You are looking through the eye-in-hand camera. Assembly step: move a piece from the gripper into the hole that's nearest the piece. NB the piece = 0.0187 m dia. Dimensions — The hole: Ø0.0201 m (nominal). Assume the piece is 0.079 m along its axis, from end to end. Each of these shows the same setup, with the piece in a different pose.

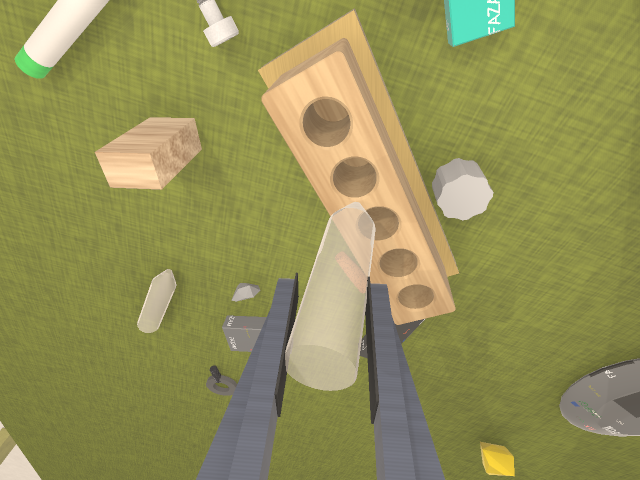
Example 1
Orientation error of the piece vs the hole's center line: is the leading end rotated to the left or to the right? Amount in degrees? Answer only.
5.1° right
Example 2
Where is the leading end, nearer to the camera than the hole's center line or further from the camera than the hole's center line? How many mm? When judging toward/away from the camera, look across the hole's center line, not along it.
4 mm further
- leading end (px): (356, 206)
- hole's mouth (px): (354, 179)
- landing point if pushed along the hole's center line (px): (357, 188)

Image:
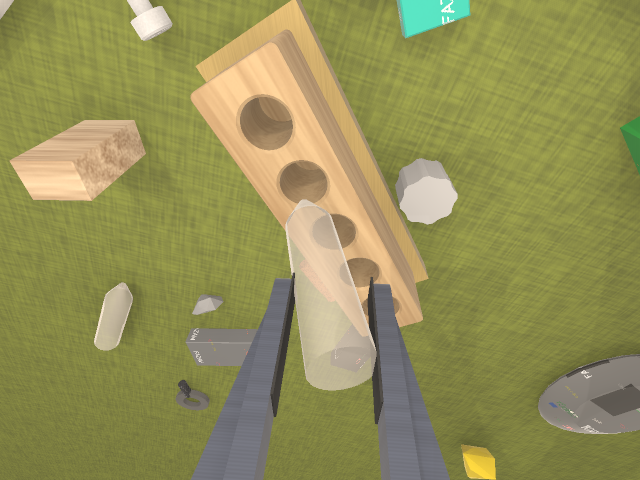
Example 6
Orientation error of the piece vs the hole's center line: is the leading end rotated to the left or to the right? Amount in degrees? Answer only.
12.6° left
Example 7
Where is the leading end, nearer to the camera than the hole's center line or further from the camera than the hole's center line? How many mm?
8 mm further
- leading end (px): (304, 204)
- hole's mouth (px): (303, 185)
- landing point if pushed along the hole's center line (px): (304, 202)

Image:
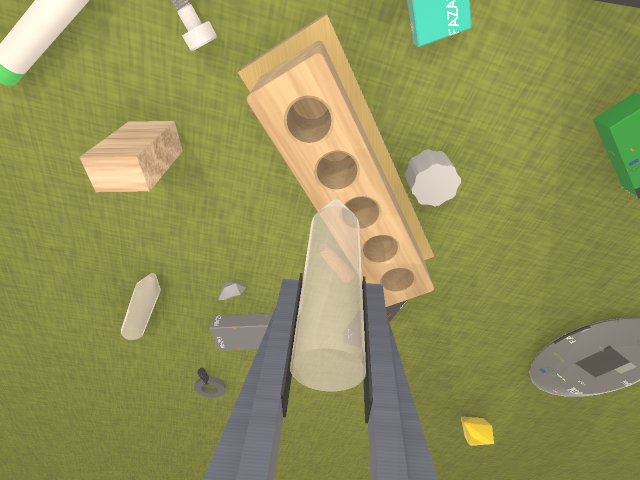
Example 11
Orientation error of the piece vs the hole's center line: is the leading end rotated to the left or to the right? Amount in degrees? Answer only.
3.3° right
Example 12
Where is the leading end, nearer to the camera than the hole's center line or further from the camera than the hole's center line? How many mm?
1 mm further
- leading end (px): (336, 204)
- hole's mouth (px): (337, 172)
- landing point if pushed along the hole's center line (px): (334, 175)

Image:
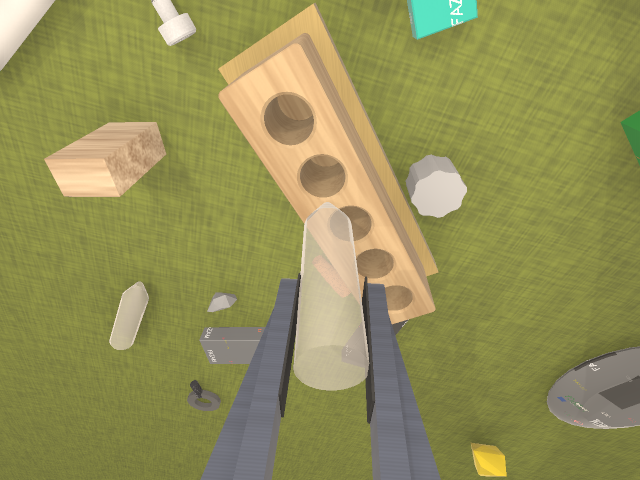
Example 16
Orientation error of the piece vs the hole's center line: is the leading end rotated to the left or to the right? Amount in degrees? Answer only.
3.0° left
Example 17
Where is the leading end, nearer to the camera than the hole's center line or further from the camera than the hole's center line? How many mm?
9 mm further
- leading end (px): (327, 206)
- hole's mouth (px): (322, 178)
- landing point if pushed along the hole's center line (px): (328, 196)

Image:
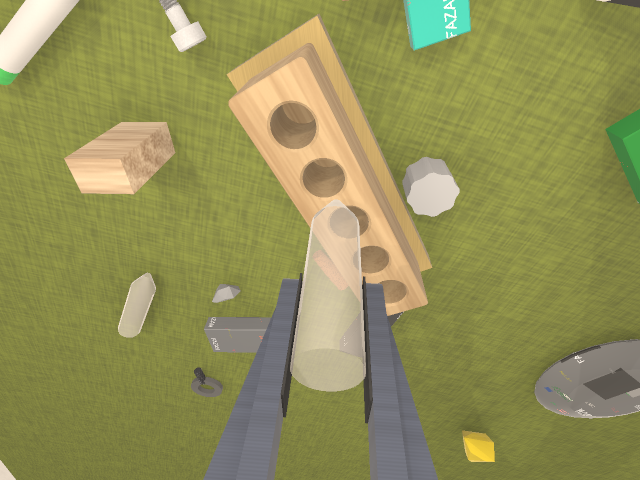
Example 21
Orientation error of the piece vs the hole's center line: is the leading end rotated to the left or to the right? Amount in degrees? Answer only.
0.0°
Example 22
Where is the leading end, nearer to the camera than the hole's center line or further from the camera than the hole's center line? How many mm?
1 mm further
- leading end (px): (336, 204)
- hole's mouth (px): (323, 180)
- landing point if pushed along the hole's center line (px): (337, 183)

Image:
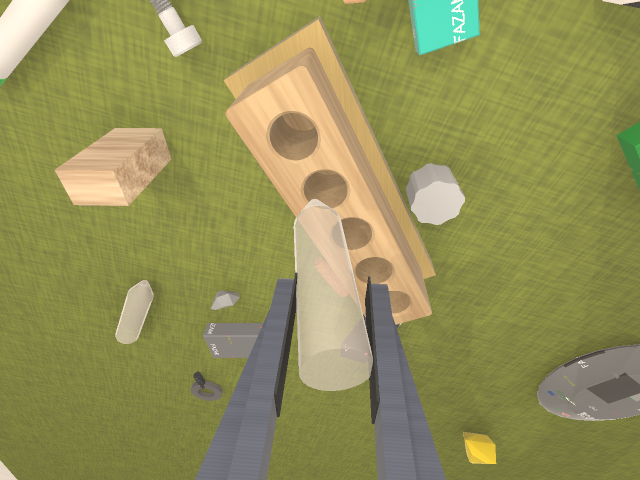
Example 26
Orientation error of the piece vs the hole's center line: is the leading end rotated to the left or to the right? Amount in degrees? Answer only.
8.0° left
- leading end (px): (314, 203)
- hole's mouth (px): (325, 191)
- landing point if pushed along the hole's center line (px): (316, 191)

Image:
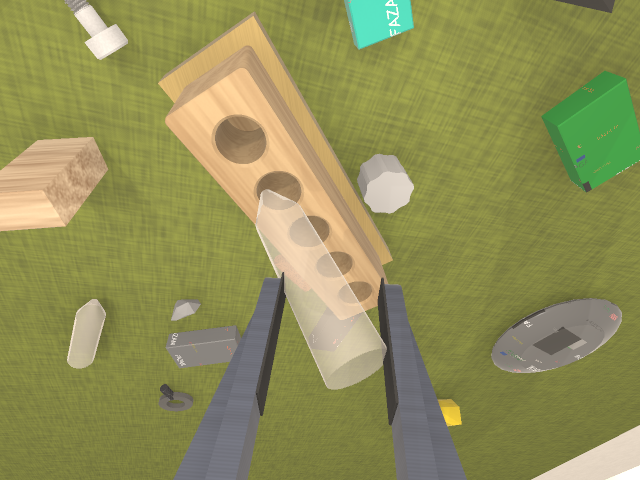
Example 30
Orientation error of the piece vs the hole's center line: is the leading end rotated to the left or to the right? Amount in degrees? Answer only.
18.4° left
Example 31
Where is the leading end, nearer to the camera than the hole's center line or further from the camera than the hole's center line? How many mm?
7 mm nearer
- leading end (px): (266, 194)
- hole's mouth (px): (279, 193)
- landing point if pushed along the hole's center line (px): (266, 178)
